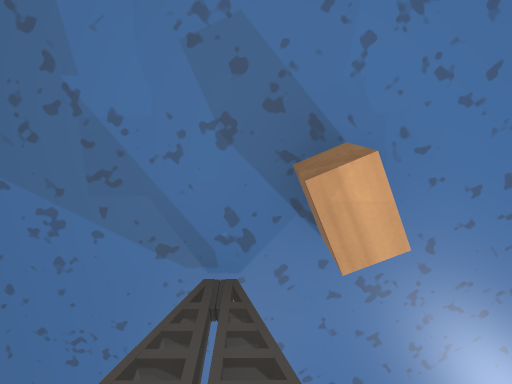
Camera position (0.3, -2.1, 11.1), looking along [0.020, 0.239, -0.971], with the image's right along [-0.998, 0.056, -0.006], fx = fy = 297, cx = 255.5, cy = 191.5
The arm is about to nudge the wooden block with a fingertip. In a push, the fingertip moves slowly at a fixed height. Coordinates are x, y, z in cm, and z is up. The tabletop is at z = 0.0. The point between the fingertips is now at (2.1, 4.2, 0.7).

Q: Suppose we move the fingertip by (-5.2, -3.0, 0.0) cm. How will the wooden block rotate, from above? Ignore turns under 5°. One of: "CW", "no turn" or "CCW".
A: CCW

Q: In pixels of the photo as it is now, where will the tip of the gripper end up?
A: (355, 205)

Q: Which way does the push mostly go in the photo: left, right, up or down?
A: right

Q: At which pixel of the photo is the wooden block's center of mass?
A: (344, 202)

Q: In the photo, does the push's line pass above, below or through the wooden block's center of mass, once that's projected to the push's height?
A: Below it
